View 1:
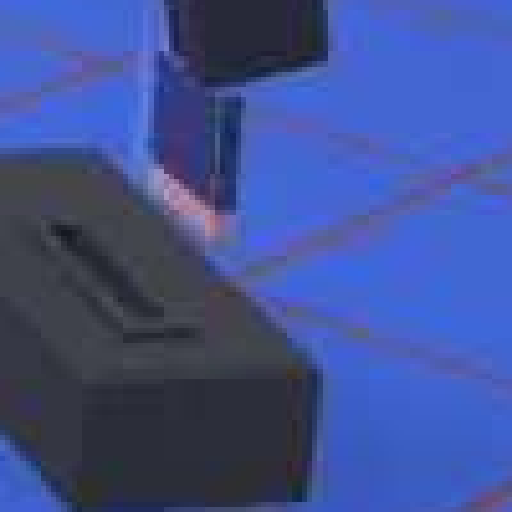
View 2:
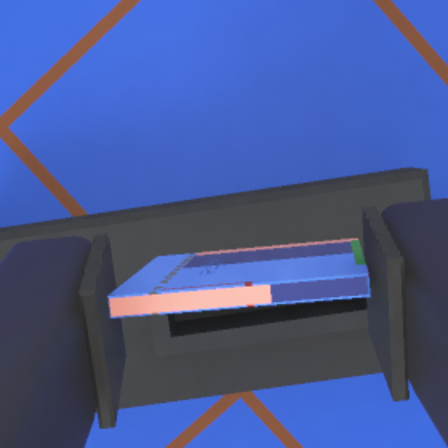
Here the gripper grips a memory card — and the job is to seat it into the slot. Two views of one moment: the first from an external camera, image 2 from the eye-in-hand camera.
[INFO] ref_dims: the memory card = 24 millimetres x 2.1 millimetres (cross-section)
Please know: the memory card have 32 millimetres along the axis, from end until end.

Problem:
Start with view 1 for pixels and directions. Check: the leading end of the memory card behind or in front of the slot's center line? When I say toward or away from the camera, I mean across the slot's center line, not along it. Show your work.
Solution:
Leading end at (181, 207), slot at (106, 271)
Gap along the axis ≈ 6.5 mm
Pushed straight in, it lands at (175, 266)
Its miss has a component of 12.7 px away from the viewer
Scale that way ≈ 3.61 px/mm
Offset = 12.7 / 3.61 = 3.5 mm
=> Behind

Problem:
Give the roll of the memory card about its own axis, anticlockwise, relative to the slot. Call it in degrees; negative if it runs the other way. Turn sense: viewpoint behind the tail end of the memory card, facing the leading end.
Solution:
-3

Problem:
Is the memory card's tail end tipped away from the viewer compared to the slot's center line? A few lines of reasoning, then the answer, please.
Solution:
If it were straight, the memory card would be seen about 69° from end-on
It's seen about 73° from end-on
Its tail end leans 73 - 69 = 4° away from the viewer, so its leading end points toward the viewer
=> Yes

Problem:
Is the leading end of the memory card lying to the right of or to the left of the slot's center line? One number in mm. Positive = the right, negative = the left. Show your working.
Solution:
Leading end at (181, 207), slot at (106, 271)
Gap along the axis ≈ 6.5 mm
Pushed straight in, it lands at (175, 266)
Its miss has a component of 67.3 px to the right
Scale that way ≈ 9.88 px/mm
Offset = 67.3 / 9.88 = 6.8 mm
=> 6.8

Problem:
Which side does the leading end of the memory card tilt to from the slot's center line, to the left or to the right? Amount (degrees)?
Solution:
Right, 2°
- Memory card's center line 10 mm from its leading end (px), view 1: (187, 113)
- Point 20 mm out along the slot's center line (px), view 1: (126, 87)
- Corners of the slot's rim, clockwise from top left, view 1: (47, 225), (77, 224), (168, 318), (137, 320)
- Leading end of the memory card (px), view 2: (257, 255)
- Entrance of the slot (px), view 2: (267, 310)
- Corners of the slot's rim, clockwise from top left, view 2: (166, 311), (366, 282), (369, 309), (170, 337)
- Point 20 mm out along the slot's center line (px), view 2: (274, 337)
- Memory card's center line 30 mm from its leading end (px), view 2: (238, 293)
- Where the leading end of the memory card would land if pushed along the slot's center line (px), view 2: (256, 250)
